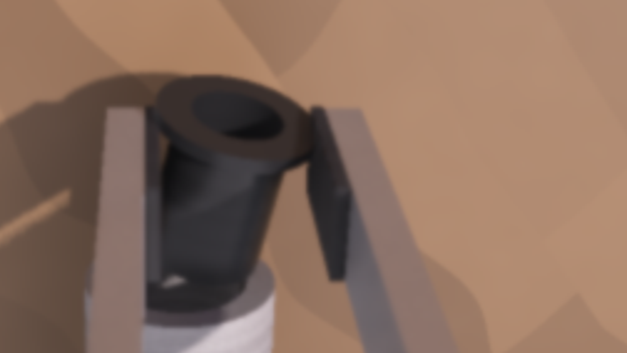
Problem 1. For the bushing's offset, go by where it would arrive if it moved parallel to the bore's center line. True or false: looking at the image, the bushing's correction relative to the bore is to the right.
False
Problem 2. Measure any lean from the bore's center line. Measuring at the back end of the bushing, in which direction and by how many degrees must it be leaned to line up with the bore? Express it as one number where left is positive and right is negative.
+11°
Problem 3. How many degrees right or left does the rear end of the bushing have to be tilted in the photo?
11° left.
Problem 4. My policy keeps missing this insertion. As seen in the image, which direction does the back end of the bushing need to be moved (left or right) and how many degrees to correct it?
Left, 11 degrees
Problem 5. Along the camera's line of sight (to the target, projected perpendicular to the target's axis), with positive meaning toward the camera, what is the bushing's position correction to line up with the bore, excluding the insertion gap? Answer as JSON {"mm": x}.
{"mm": 2}
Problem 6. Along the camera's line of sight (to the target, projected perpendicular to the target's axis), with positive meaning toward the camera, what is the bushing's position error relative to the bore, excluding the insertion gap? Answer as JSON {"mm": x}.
{"mm": -2}
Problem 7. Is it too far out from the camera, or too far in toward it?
Too far out from the camera, 2 mm.
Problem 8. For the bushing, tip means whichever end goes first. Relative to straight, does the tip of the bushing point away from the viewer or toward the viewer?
away
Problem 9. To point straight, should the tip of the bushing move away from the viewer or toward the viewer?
toward
